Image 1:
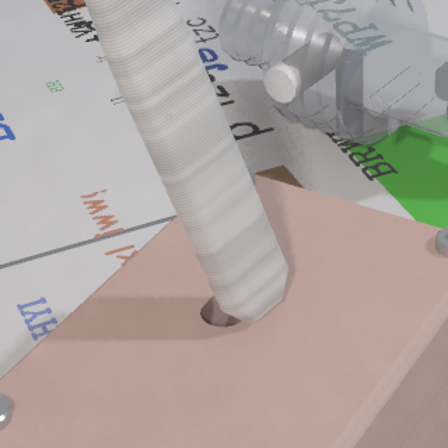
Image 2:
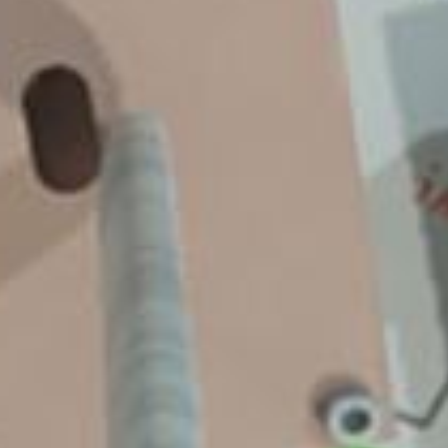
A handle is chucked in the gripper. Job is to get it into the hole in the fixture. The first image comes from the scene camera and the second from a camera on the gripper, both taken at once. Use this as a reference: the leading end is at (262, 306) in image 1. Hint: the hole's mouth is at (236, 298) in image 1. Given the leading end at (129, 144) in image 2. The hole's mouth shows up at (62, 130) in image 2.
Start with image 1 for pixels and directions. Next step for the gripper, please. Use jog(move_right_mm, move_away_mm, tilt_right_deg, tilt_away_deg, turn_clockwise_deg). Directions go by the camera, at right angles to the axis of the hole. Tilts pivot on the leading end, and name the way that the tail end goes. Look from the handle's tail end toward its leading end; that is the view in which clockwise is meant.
jog(-3.9, 5.2, 16, 1, -19)

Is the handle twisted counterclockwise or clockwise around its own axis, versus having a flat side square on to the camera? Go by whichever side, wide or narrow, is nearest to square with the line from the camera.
counterclockwise
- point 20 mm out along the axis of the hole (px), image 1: (229, 190)
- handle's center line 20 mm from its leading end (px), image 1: (217, 203)
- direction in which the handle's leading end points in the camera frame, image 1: [0.28, 0.78, 0.56]
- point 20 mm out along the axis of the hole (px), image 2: (107, 197)
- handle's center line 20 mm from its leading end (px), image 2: (138, 254)
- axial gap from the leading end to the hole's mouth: 2.2 mm
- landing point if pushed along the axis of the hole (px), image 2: (124, 137)
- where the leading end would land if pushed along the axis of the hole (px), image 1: (263, 318)

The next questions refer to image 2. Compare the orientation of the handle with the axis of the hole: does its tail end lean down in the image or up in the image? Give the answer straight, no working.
down

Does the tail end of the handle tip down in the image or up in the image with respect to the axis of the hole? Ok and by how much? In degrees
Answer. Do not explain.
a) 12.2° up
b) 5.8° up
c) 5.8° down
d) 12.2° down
d
